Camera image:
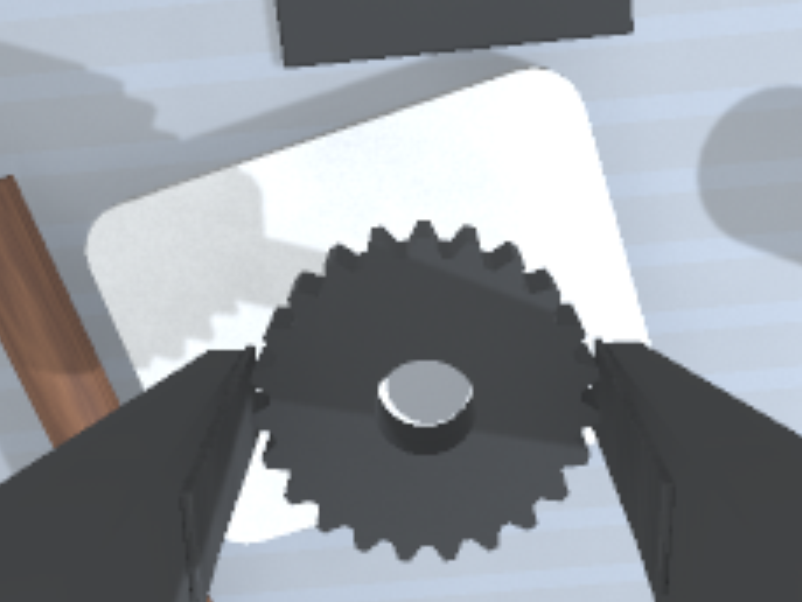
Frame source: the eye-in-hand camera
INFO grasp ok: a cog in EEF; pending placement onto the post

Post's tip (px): (428, 384)
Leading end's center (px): (424, 381)
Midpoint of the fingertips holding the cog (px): (424, 384)
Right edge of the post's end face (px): (470, 383)
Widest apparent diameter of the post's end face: 84 px
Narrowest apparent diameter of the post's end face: 77 px
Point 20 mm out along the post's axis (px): (430, 446)
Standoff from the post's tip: 0 mm
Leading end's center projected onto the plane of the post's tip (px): (424, 380)
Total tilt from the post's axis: 0 deg
